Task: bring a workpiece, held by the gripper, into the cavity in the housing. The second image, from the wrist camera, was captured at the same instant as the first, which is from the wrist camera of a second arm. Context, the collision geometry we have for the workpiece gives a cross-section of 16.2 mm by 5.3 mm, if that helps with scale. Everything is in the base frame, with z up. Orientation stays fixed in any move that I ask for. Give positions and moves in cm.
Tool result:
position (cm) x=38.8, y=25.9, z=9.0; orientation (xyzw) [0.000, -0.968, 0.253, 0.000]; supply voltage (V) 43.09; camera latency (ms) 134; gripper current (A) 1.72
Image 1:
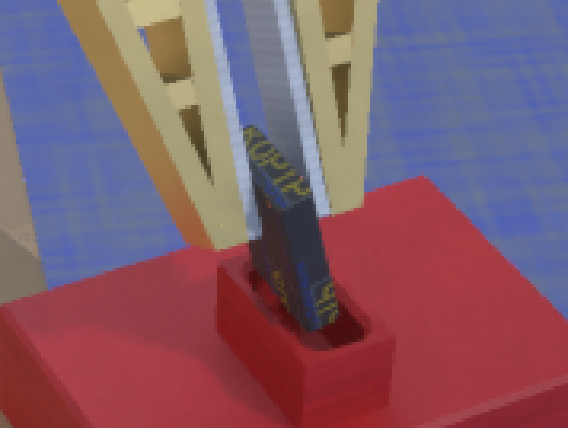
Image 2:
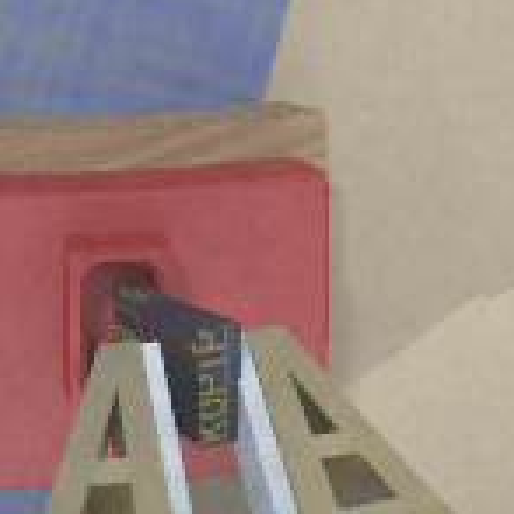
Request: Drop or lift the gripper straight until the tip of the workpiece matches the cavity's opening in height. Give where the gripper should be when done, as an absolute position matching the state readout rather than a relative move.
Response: x=38.8, y=25.9, z=8.9
